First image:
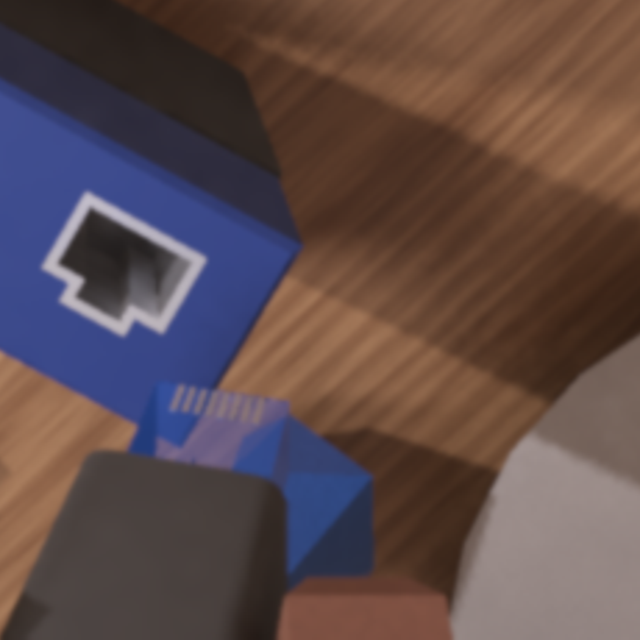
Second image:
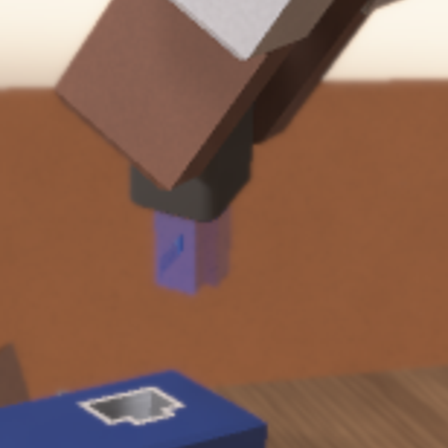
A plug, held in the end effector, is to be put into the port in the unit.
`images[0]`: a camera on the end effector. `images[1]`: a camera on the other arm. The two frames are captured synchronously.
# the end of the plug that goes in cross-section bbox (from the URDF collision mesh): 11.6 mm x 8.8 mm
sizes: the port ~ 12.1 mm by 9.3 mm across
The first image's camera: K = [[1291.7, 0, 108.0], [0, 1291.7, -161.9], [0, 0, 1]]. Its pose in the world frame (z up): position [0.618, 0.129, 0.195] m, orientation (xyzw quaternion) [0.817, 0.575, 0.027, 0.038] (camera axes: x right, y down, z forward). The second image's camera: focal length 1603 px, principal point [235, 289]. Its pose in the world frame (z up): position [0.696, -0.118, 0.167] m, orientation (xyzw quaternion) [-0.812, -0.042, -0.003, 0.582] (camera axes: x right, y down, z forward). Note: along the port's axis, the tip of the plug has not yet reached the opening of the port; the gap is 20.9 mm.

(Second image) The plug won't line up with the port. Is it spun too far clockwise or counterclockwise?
It's spun 30° too far counterclockwise.

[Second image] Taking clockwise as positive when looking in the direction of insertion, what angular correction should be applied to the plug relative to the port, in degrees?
30°

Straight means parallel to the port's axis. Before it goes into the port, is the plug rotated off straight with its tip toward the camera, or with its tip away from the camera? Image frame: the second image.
It's rotated with its tip away from the camera.

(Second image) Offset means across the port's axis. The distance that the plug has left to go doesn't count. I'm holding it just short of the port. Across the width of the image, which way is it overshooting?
To the right.

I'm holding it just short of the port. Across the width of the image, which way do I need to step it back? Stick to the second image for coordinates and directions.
To the left.

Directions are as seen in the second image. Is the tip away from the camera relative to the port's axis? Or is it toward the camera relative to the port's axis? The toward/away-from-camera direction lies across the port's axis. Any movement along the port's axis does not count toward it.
Away

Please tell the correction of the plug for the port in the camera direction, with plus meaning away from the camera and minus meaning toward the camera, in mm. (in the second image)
-5.2 mm
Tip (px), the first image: [222, 423]
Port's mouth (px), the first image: [124, 263]
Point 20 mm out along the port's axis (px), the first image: [127, 359]
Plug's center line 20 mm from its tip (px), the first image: [168, 590]
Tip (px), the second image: [191, 271]
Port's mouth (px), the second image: [131, 405]
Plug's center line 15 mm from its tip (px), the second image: [191, 190]
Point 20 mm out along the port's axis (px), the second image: [136, 285]
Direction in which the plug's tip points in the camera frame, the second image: [-0.02, 0.81, 0.58]
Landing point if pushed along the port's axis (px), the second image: [185, 394]
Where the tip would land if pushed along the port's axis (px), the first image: [205, 313]

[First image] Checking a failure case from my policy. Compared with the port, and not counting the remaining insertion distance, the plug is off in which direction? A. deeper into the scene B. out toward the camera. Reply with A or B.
A

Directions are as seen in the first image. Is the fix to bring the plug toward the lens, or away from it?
Toward the lens, 6.2 mm.

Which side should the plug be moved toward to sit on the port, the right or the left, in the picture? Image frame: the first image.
left

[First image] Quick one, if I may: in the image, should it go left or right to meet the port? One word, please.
left
